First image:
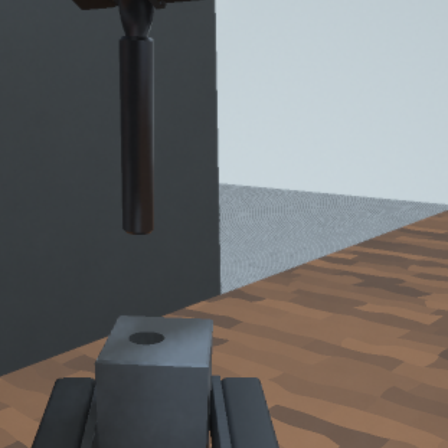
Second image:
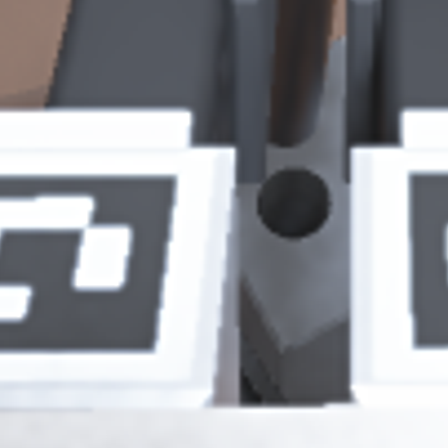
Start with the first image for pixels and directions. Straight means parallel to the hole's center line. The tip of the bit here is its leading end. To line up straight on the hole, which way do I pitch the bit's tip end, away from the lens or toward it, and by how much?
Toward the lens, 3°

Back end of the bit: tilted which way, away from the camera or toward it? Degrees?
Toward the camera, 3°

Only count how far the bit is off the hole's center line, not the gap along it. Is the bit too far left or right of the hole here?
left

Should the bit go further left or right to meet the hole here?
right

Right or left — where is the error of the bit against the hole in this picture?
Left
